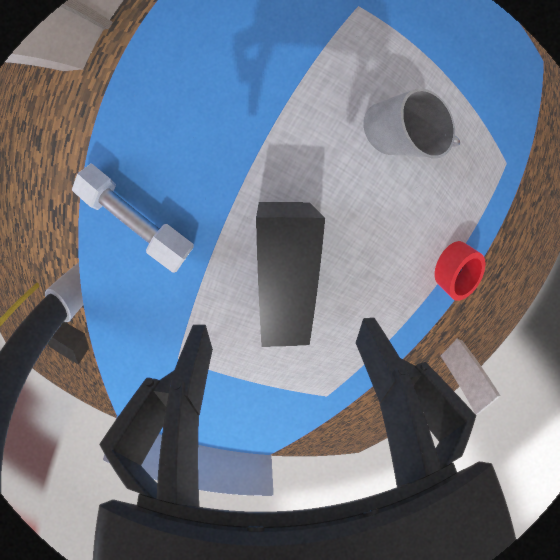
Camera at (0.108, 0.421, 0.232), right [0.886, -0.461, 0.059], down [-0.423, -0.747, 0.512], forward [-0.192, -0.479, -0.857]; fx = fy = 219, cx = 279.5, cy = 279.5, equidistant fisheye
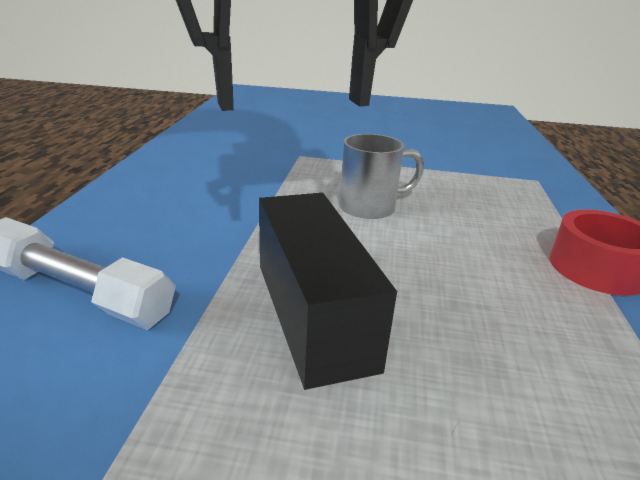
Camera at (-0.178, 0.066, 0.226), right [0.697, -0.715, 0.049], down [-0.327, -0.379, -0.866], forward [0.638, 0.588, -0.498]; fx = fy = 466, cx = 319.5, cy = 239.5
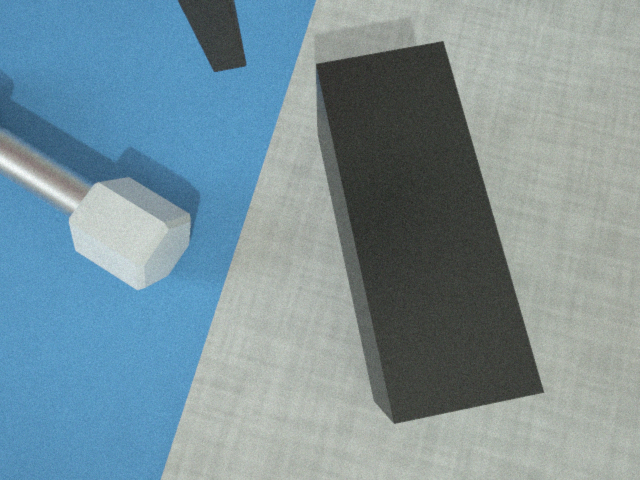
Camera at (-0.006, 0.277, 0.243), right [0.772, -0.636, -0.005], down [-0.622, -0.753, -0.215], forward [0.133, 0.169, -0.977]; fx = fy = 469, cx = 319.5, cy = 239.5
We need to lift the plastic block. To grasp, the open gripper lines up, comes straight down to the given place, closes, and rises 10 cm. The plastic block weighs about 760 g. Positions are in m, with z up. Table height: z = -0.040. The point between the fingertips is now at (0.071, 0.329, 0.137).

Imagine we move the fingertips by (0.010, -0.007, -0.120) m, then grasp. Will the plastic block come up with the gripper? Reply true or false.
true

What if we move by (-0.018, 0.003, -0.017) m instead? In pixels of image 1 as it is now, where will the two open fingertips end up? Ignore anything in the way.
(192, 325) and (327, 322)

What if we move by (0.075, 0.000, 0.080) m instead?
(371, 438) and (524, 365)

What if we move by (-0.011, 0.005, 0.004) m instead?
(190, 342) and (343, 338)

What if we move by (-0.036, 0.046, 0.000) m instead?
(126, 307) and (278, 306)
